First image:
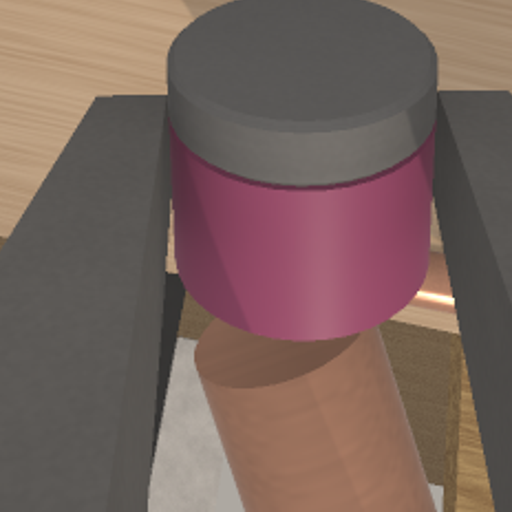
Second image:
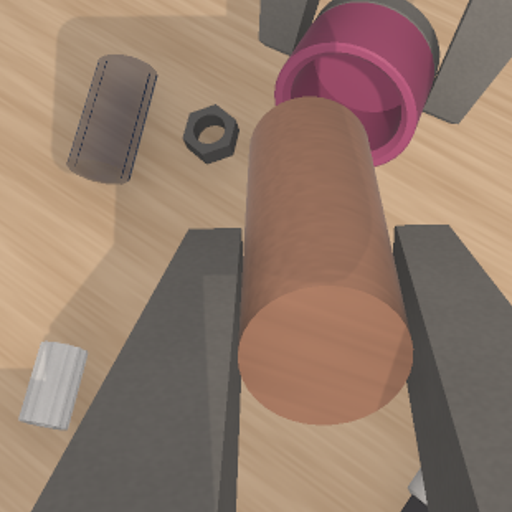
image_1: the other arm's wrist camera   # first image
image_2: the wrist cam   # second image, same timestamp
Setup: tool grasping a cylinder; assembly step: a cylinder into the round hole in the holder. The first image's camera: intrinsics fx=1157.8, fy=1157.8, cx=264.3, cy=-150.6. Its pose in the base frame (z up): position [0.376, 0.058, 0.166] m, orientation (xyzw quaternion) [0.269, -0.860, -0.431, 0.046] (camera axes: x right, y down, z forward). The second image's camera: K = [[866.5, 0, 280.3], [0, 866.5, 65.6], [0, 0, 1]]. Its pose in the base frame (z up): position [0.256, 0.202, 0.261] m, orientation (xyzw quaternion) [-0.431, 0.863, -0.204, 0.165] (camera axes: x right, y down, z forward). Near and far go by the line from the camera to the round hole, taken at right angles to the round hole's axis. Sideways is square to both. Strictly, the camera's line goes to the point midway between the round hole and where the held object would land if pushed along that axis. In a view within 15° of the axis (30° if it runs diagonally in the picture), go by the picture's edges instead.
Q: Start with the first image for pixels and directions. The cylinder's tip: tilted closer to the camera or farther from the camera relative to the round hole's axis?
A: Farther
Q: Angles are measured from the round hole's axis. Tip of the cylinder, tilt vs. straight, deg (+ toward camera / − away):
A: -12°
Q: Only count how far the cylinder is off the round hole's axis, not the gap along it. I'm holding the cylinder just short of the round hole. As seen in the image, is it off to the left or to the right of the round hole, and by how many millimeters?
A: To the left, 2.1 mm
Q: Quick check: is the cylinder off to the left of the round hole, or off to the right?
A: It's off to the left.
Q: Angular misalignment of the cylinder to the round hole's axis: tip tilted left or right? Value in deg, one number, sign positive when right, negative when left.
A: -17
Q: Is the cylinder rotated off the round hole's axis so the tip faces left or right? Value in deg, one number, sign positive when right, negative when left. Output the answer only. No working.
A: -17
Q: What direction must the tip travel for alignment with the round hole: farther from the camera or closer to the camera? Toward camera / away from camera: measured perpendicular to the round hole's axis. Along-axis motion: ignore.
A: Closer
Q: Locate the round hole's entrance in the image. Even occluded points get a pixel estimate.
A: (301, 250)
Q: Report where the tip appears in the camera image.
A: (282, 328)
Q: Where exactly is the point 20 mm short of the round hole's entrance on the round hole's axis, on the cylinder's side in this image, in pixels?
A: (301, 398)
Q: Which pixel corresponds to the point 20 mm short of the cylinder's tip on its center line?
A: (334, 487)
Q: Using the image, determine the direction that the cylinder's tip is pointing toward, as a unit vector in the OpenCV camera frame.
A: [-0.30, -0.95, -0.12]
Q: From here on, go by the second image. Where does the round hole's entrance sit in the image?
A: (343, 109)
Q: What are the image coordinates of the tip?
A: (309, 151)
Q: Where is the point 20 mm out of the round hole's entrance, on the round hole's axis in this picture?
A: (310, 173)
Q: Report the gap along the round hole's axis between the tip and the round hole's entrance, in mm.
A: 12.2 mm
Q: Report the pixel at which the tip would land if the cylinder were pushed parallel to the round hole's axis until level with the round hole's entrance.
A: (329, 113)
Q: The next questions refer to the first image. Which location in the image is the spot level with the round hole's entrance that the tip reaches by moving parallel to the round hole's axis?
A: (281, 237)
